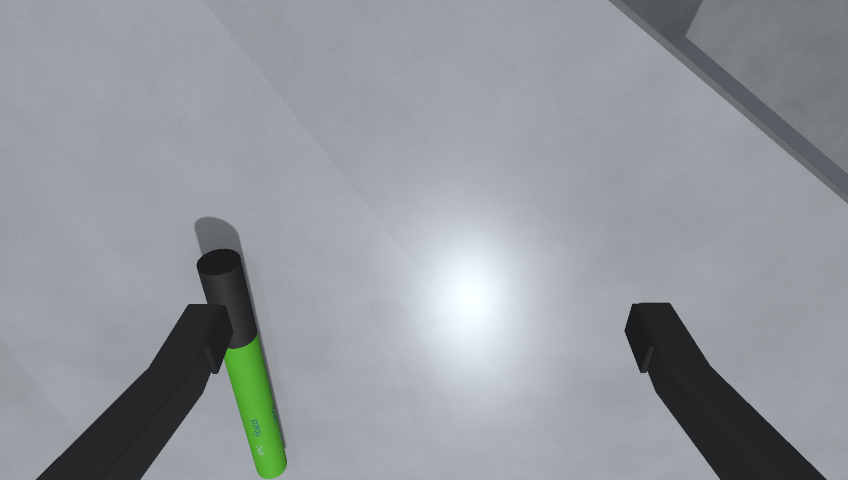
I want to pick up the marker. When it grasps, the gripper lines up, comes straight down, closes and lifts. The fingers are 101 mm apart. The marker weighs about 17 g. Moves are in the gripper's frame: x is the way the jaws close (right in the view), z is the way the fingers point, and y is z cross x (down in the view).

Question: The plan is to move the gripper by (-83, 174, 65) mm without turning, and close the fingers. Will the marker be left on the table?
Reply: No

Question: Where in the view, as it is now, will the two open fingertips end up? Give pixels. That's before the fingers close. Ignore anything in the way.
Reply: (180, 463) and (369, 463)

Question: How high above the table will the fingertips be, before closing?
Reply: 7 mm
